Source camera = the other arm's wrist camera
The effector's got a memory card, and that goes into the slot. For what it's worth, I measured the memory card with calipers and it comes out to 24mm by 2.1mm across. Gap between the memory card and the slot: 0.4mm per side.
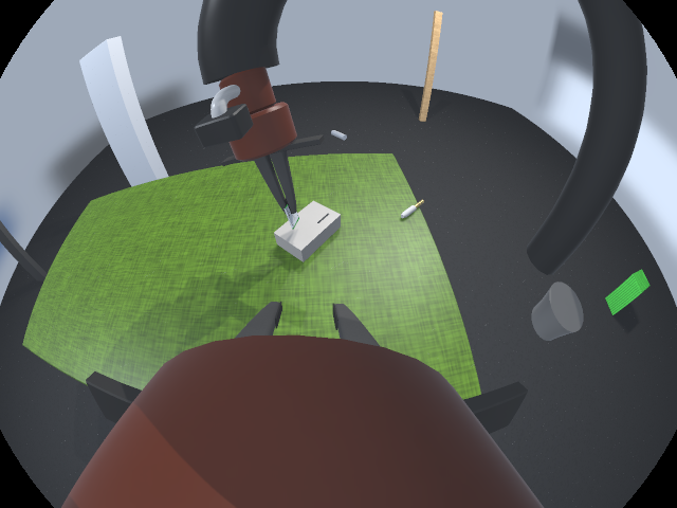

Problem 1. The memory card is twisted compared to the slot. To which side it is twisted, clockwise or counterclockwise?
Counterclockwise
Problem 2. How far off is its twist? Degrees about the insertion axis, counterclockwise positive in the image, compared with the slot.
+27
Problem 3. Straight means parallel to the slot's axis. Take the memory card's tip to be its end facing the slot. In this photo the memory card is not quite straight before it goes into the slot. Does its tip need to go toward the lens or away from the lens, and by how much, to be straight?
Away from the lens, 11°
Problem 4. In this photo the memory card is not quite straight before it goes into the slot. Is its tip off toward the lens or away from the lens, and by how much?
Toward the lens, 11°
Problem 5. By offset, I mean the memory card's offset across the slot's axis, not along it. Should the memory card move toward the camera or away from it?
away
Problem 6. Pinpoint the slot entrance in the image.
(323, 218)
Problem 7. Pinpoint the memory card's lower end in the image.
(296, 223)
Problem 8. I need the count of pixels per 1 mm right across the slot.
0.7
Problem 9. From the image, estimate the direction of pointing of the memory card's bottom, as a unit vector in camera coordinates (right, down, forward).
[0.21, 0.71, 0.67]
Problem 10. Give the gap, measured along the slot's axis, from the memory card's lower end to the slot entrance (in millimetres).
13.4
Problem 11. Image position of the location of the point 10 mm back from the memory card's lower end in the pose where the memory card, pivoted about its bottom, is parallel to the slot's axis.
(295, 218)
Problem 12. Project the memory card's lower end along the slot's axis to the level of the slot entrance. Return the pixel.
(297, 230)
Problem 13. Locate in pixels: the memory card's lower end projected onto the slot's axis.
(322, 211)
